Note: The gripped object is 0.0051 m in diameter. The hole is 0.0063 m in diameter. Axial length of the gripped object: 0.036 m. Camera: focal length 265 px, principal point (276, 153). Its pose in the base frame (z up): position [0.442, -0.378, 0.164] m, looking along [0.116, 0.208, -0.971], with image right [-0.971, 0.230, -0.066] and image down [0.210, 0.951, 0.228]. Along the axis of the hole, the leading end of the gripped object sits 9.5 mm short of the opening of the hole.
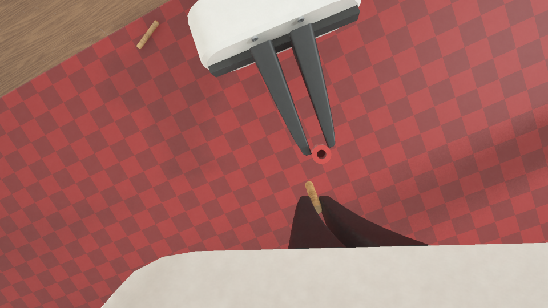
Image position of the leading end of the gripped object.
(308, 184)
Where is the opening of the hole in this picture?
(321, 154)
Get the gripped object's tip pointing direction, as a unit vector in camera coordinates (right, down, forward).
[-0.01, -0.27, 0.96]
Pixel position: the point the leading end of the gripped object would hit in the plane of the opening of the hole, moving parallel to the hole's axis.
(308, 182)
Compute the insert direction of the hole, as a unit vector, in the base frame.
[-0.01, 0.18, -0.98]
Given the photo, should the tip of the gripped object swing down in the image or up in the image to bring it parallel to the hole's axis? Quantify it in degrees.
Down, 12.0°
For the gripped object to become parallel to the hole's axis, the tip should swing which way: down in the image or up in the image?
Down
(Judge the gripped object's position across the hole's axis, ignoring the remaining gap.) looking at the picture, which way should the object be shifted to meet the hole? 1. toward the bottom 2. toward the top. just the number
2
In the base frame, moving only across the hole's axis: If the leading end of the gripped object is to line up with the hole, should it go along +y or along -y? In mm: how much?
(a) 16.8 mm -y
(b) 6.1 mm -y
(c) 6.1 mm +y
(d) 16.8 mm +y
a
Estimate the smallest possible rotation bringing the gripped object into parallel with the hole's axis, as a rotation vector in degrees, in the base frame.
[13, 5, 1]
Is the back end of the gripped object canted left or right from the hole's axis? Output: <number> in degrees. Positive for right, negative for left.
+7.4
